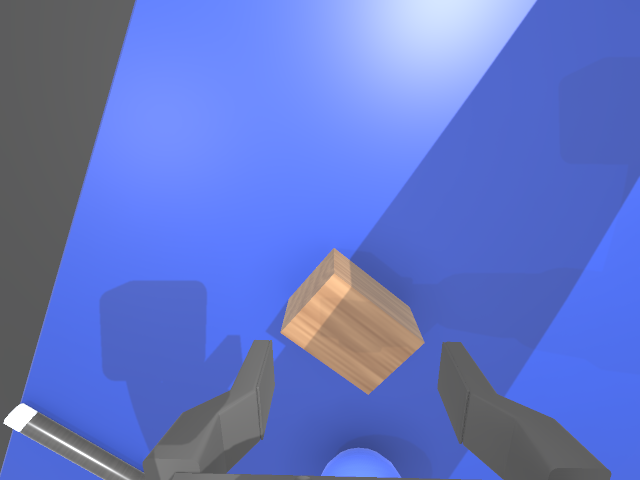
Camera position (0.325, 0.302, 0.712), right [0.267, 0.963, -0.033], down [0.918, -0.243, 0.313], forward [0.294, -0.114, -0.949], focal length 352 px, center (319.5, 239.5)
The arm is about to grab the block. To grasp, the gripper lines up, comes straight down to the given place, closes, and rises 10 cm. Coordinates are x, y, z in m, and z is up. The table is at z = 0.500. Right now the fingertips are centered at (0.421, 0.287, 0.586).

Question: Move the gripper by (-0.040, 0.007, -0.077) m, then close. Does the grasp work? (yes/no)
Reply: no

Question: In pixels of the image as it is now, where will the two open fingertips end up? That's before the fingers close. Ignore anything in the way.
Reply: (284, 224) and (402, 223)

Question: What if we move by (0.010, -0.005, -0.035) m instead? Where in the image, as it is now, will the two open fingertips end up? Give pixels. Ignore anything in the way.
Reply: (280, 337) and (412, 339)

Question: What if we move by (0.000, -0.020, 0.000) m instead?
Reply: (230, 372) and (393, 374)

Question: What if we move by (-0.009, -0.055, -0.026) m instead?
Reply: (172, 338) and (310, 340)

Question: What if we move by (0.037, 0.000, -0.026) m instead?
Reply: (302, 389) and (437, 391)
